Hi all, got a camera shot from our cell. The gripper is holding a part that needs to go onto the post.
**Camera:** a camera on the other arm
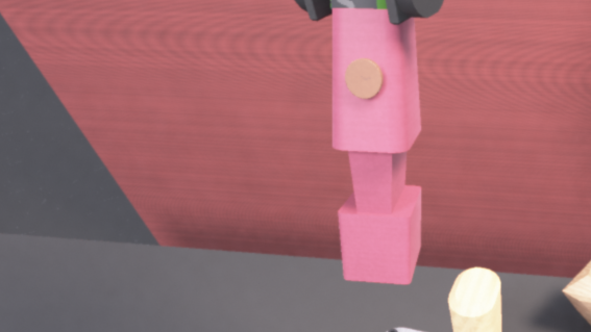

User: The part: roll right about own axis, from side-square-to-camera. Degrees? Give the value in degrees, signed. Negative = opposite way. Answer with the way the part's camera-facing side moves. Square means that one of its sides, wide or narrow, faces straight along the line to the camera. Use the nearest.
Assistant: -12
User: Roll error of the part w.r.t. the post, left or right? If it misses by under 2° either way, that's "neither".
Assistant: right
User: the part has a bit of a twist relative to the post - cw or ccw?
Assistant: ccw
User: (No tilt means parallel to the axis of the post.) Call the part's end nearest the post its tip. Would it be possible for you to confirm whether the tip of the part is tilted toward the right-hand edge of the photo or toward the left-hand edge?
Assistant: It is tilted toward the left-hand edge.
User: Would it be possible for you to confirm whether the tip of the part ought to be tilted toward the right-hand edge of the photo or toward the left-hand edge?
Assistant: It ought to be tilted toward the right-hand edge.
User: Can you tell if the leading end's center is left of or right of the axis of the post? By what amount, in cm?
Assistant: left, 2.2 cm
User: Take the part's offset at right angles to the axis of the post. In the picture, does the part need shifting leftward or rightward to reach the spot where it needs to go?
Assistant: It needs shifting rightward.
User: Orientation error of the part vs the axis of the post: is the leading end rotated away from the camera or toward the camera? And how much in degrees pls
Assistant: toward, 14°
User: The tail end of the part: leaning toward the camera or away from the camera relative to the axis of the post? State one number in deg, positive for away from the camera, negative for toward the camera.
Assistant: 14
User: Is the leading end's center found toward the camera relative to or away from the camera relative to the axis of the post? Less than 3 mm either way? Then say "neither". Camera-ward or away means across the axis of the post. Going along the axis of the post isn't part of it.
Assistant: away
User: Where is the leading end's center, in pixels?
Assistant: (385, 261)
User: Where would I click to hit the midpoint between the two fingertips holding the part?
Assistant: (372, 12)
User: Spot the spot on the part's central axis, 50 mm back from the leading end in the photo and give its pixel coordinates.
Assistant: (378, 60)
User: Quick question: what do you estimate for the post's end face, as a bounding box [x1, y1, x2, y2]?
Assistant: [455, 268, 491, 305]
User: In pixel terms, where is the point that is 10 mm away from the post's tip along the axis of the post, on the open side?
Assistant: (471, 259)
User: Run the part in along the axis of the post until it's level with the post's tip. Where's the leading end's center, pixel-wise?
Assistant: (389, 276)
